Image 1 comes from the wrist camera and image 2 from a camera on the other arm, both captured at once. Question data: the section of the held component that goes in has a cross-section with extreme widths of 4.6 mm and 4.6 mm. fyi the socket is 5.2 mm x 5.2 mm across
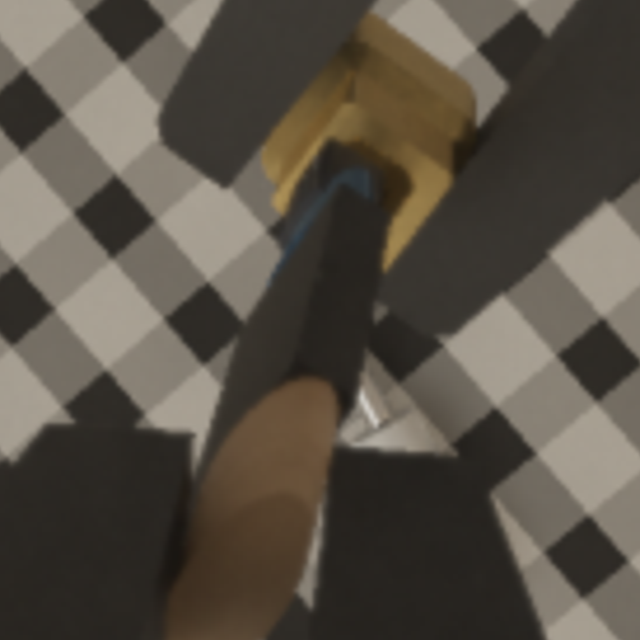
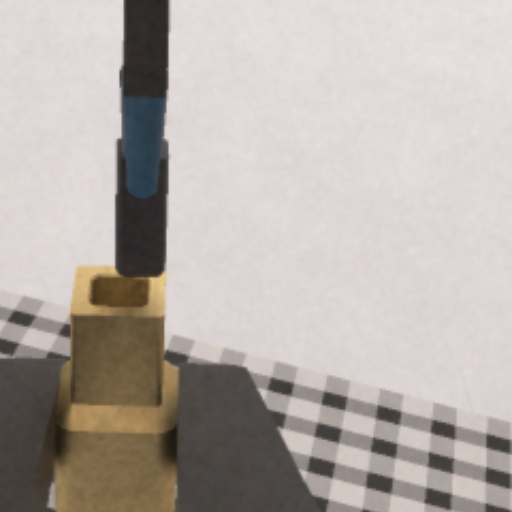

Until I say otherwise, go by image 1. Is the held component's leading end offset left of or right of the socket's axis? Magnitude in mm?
Left, 1 mm
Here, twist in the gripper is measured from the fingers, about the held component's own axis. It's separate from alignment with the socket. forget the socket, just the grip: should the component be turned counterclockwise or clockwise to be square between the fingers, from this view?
counterclockwise
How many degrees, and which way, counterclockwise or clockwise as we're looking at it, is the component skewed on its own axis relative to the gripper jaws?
29 degrees clockwise
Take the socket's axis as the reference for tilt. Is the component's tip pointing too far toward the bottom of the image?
No
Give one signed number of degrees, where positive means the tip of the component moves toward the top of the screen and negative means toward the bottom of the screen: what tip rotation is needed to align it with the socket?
-2
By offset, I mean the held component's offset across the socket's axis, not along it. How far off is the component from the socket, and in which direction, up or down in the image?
1 mm up
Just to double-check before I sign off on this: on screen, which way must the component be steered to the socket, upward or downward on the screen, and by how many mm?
Downward, 1 mm
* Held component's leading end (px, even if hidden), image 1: (340, 179)
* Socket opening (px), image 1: (362, 191)
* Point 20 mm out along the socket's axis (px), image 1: (348, 278)
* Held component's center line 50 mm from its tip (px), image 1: (262, 480)
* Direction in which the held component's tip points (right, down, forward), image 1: [0.06, -0.20, 0.98]
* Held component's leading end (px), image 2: (139, 266)
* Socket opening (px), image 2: (119, 290)
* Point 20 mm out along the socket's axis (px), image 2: (122, 92)
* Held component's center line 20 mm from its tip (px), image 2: (144, 60)
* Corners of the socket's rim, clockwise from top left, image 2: (92, 274), (148, 276), (146, 306), (89, 304)
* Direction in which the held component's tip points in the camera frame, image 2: [-0.03, 0.93, 0.37]
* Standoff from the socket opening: 3 mm
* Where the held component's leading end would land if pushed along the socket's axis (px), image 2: (139, 293)
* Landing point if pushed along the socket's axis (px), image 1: (342, 168)
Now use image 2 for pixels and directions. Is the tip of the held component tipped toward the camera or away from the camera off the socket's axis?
Toward
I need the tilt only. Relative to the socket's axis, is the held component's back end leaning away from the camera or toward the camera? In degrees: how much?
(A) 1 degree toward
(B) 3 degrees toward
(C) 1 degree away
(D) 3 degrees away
D
